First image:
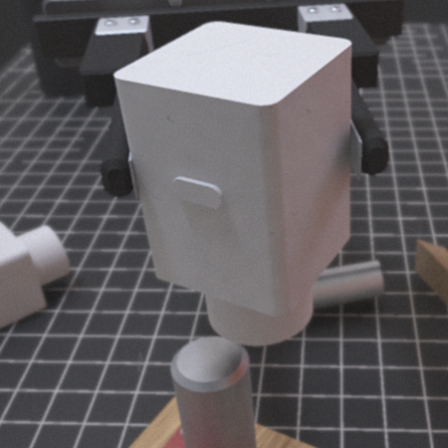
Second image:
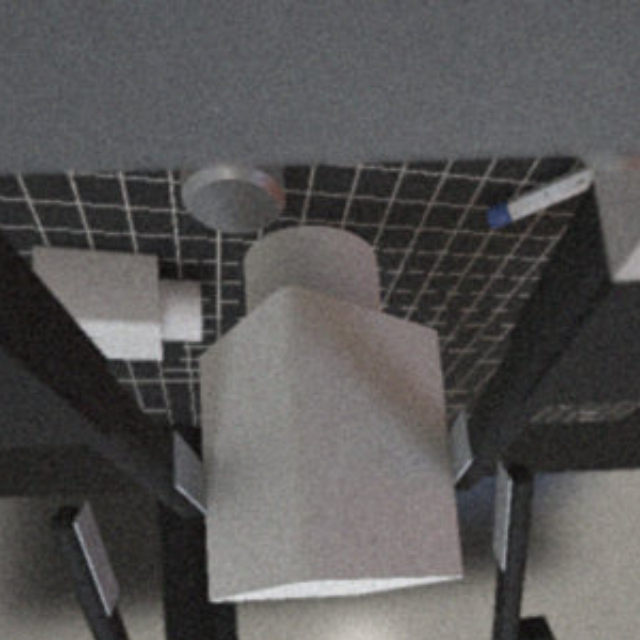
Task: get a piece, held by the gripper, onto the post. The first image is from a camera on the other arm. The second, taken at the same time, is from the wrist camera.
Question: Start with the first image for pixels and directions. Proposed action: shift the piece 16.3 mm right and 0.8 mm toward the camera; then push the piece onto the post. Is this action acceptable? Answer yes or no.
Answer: No. That move goes the wrong way. Shift the piece 16.3 mm left and 0.8 mm toward the camera. Then slide it straight on.
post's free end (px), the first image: (209, 358)
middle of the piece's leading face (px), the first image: (260, 309)
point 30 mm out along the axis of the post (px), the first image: (198, 278)
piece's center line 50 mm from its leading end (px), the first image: (246, 155)
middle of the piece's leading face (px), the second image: (311, 264)
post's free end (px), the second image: (235, 208)
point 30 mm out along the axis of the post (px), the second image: (244, 328)
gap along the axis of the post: 15.9 mm
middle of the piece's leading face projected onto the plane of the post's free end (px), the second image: (305, 202)
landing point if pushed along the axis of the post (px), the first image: (263, 350)
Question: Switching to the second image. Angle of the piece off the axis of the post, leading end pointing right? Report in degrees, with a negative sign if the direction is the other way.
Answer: 1
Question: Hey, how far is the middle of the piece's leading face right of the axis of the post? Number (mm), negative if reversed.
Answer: 16.2
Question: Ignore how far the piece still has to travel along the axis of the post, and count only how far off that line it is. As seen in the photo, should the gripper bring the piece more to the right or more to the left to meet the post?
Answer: It should bring it more to the left.
